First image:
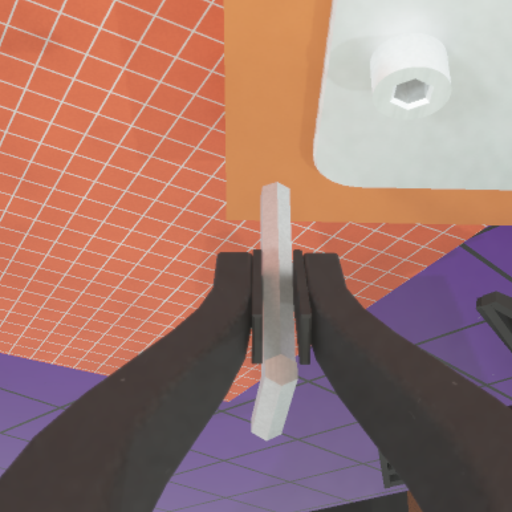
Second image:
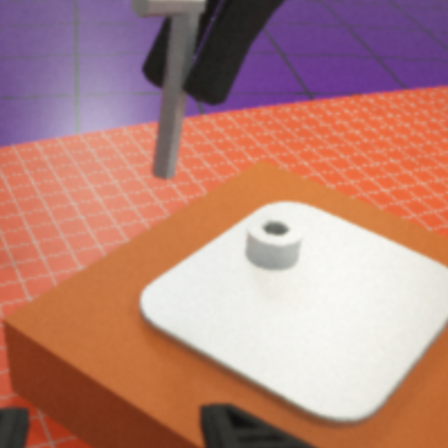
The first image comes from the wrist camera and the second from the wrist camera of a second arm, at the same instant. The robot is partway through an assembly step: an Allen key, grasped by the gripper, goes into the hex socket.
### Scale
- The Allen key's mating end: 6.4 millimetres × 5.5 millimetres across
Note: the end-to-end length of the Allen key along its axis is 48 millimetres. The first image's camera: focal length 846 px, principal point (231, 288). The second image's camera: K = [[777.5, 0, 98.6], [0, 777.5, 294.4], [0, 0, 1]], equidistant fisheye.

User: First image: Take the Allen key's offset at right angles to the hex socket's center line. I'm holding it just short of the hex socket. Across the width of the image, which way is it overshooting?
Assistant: To the left.
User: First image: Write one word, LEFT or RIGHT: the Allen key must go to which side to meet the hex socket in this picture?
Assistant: RIGHT
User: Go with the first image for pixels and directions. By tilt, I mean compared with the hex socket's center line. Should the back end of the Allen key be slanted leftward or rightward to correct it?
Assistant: It should be slanted leftward.
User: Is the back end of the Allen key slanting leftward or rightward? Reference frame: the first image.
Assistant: It slants rightward.
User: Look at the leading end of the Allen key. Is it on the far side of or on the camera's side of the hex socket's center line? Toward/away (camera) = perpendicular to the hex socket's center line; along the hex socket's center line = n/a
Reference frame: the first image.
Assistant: Far side
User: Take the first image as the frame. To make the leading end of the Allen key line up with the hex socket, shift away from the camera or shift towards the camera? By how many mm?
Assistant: 12.2 mm towards
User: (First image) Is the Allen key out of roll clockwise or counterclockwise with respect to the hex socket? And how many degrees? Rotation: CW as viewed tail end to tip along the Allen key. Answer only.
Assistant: 6 degrees clockwise
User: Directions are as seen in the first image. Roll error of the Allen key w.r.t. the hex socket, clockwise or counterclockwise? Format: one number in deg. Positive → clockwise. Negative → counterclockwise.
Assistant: 6
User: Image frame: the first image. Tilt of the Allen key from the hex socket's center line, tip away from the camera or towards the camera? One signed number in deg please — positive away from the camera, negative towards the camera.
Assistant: 10
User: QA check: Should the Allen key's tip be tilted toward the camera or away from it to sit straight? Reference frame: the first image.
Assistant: The tip should be tilted 10° toward the camera.
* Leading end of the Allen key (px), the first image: (274, 191)
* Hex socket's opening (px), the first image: (411, 94)
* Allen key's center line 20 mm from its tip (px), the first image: (276, 266)
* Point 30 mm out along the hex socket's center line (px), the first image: (425, 224)
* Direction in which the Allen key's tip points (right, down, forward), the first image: [0.02, -0.78, 0.62]
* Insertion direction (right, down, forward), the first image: [0.03, -0.87, 0.48]
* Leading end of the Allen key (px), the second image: (162, 176)
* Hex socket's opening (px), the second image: (275, 228)
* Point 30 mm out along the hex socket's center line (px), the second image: (287, 124)
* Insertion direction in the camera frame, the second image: [0.02, 0.79, 0.61]
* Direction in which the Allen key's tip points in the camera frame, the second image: [-0.10, 0.85, 0.51]
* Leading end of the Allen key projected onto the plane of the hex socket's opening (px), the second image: (161, 216)
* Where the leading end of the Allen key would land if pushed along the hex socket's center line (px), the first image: (274, 144)
